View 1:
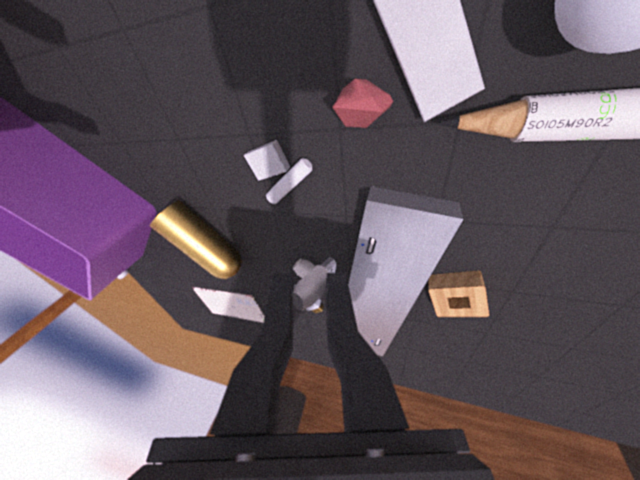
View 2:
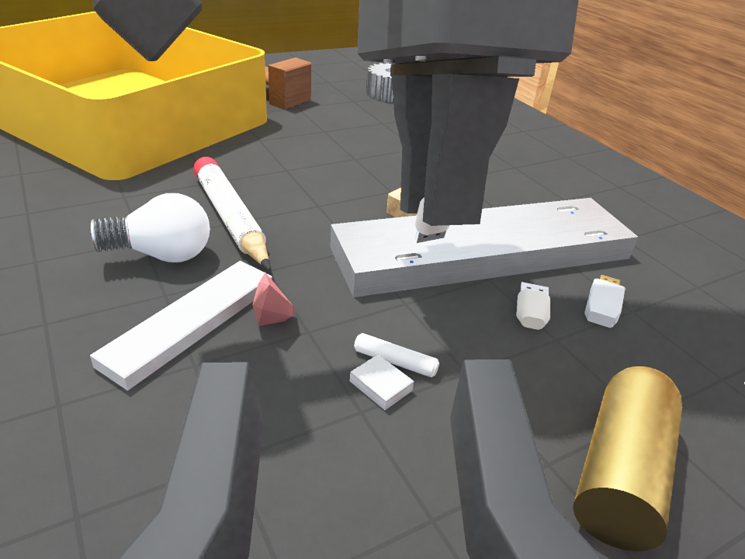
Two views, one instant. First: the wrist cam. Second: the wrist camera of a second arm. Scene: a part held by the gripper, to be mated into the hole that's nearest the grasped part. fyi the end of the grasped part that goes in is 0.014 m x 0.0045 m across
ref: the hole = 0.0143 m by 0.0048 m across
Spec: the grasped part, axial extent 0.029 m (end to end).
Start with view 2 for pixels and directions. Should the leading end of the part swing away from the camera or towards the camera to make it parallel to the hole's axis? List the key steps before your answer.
Leading end at (428, 237)
10 mm back along its center line: (432, 224)
If it were straight, that would be at (431, 218)
The difference has a component of 3.8 px towards the camera
At about 1.1 px/mm, that's 3.8 / 1.1 = 3.5 mm
Its rear end leans asin(3.5 / 10) = 20° that way, so its leading end points away from the camera
=> Towards
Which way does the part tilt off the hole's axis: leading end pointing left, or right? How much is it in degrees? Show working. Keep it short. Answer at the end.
Leading end at (428, 237)
10 mm back along its center line: (432, 224)
If it were straight, that would be at (431, 218)
The difference has a component of 1.6 px right
At about 2.2 px/mm, that's 1.6 / 2.2 = 0.7 mm
Its rear end leans asin(0.7 / 10) = 4° that way, so its leading end points left
=> Left, 4°
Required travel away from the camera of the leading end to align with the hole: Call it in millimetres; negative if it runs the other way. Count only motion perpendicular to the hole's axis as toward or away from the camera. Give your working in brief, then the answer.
View 2: leading end at (428, 237), hole at (407, 256)
View 1: leading end at (331, 267), hole at (371, 246)
Let g be the gap along the axis, d the offset away from view 2's camera, and s the offset to the right in view 2
s ≈ 8.7 mm
In view 2 it looks 10.2 mm out along the axis: 0.83 g + 0.55 d - 0.01 s = 10.2
In view 1 it looks -18.6 mm across the axis (right is positive): 0.87 d - 0.49 s = -18.6
Solving: g = 23.3 mm, d = -16.5 mm
=> 16.5
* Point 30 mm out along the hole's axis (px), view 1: (363, 285)
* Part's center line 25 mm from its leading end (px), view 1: (303, 296)
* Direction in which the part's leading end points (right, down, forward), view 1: [0.60, -0.47, 0.65]
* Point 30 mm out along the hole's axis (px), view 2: (414, 205)
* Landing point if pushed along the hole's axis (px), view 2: (422, 277)
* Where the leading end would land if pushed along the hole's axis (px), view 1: (341, 240)
